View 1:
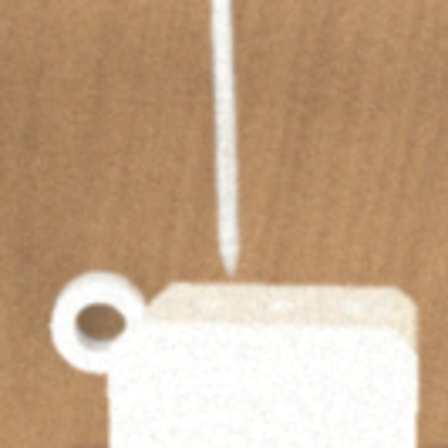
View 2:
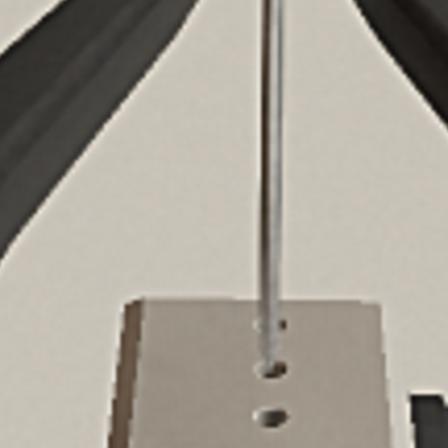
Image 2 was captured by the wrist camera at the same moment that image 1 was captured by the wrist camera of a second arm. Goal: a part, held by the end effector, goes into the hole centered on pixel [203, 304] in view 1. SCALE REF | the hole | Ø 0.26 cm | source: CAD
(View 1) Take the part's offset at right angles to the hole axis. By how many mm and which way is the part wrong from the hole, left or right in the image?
3 mm right
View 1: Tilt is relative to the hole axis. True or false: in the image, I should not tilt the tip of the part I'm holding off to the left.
False
